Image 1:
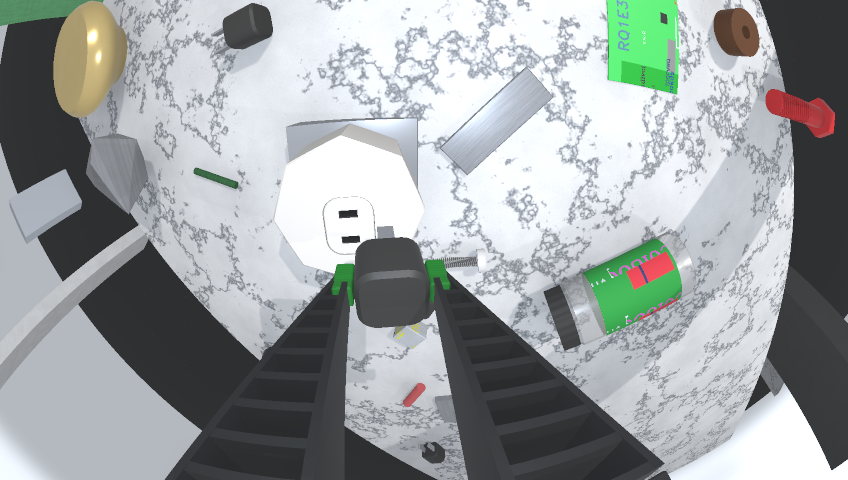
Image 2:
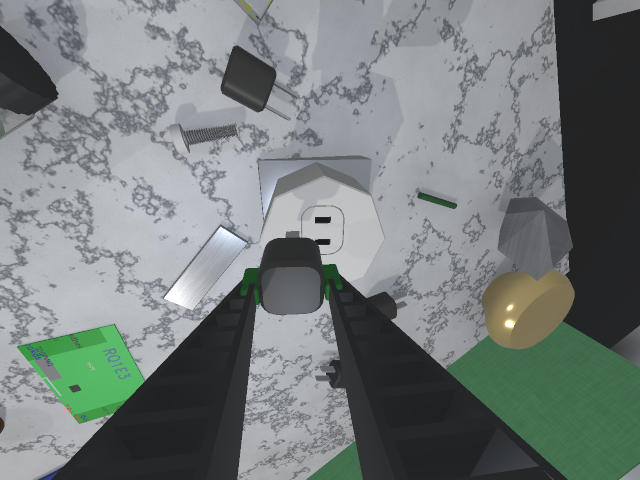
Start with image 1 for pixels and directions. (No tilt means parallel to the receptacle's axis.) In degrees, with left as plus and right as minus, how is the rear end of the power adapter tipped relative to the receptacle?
-2°
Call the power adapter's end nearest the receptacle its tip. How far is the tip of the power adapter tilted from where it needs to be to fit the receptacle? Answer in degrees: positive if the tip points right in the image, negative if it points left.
-2°
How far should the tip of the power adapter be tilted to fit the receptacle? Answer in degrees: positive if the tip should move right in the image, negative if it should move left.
+2°
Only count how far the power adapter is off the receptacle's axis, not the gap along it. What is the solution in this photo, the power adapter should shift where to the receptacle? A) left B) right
A
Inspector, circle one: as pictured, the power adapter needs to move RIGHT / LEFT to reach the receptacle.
Left
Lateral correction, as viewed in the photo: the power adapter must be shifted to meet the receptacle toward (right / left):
Left
